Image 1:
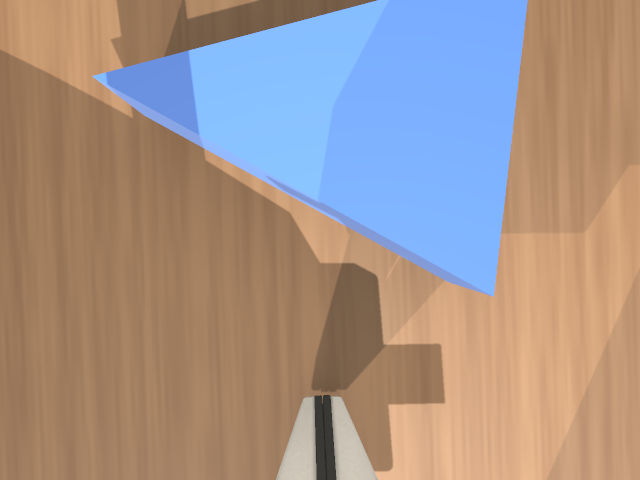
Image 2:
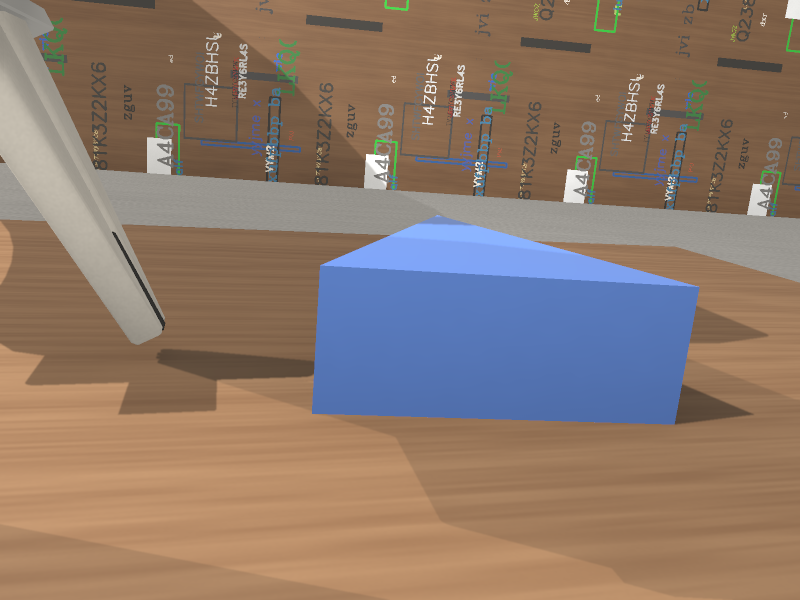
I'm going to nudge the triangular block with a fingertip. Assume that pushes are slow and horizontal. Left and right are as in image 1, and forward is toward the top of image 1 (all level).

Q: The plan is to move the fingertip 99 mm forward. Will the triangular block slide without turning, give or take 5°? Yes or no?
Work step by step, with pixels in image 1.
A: The push goes from (322, 403) to (322, 52).
In image 1, it goes mostly up.
The center of mass is at (366, 128). Projected to the push's height, it's at (360, 138).
The push's line passes left of the center of mass.
Pushing up, left of the center of mass, turns it clockwise.
Answer: No
